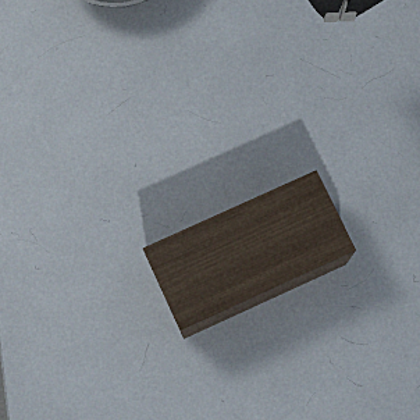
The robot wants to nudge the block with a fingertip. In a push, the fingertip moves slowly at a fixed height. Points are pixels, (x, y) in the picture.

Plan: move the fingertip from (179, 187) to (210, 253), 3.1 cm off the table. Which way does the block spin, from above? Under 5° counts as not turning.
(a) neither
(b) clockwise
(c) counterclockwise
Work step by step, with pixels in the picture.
In the picture, it goes mostly down.
The center of mass is at (248, 256).
The push's line passes left of the center of mass.
Pushing down, left of the center of mass, turns it counterclockwise.
Answer: c
